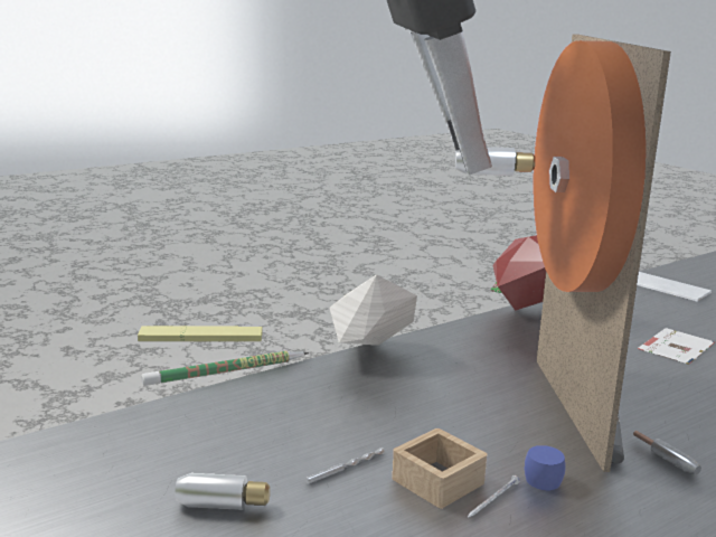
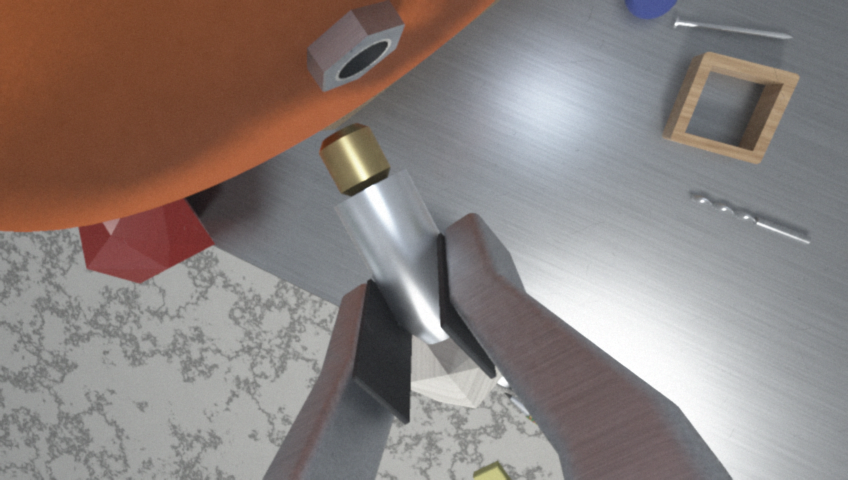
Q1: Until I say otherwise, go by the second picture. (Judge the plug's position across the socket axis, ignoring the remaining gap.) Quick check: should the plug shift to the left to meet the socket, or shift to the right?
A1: It should shift to the right.
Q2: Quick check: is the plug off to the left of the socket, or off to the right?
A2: It's off to the left.
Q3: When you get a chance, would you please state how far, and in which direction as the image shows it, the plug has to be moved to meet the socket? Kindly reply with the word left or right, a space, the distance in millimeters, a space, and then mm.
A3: right 13.5 mm
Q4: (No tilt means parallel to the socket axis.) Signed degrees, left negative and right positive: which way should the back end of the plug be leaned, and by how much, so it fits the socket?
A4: +6°
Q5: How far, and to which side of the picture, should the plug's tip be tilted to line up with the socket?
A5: 6° to the left
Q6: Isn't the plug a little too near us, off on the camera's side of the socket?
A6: Yes
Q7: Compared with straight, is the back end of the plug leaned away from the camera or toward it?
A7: Away from the camera
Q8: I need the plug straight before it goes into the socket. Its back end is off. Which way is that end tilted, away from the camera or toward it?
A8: Away from the camera.
